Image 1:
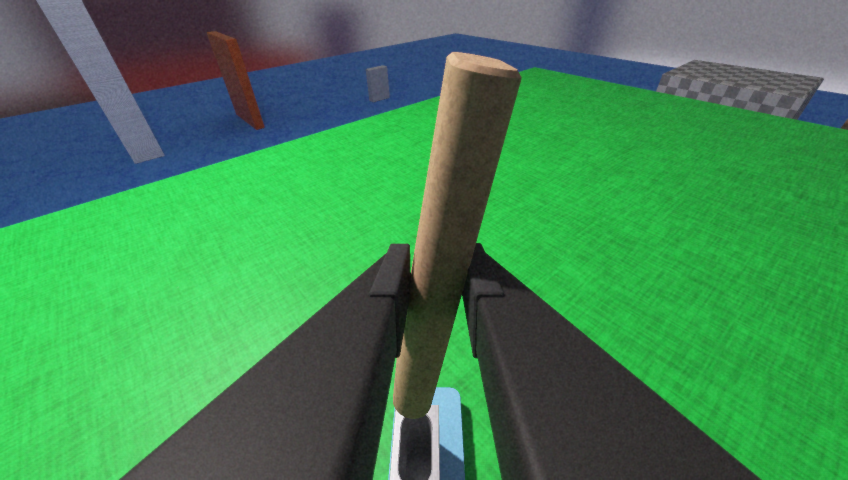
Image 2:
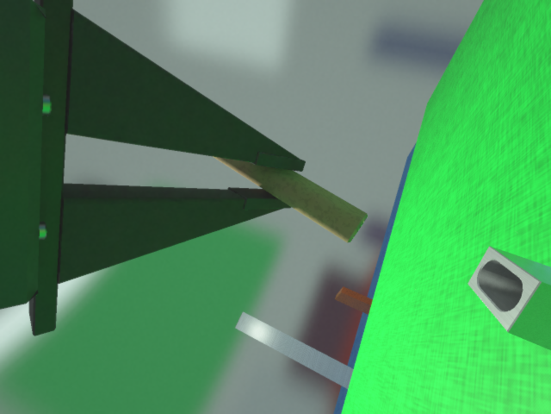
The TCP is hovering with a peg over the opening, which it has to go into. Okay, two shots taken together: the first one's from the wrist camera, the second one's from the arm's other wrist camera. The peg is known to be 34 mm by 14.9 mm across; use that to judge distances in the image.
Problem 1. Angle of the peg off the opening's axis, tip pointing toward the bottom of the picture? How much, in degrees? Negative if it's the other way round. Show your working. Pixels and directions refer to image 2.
Tip at (359, 228)
50 mm back along its center line: (286, 183)
If it were straight, that would be at (277, 197)
The difference has a component of 16.4 px toward the top of the picture
At about 1.65 px/mm, that's 16.4 / 1.65 = 9.9 mm
Its tail end leans asin(9.9 / 50) = 11° that way, so its tip points toward the bottom of the picture
Answer: +11
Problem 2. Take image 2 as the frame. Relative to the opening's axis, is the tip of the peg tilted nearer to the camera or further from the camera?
Nearer
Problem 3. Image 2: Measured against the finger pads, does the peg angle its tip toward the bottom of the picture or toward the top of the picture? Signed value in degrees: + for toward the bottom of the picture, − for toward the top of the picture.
+10
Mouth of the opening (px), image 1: (415, 446)
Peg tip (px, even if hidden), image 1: (412, 379)
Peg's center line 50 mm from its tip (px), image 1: (433, 284)
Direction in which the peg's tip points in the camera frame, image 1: [-0.15, 0.84, 0.52]
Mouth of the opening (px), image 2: (496, 282)
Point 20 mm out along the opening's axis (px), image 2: (452, 266)
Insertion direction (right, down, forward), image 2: [0.90, 0.35, -0.25]
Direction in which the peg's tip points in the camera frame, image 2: [0.79, 0.52, -0.32]
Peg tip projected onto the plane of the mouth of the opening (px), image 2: (498, 280)
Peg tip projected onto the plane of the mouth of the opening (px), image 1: (418, 446)
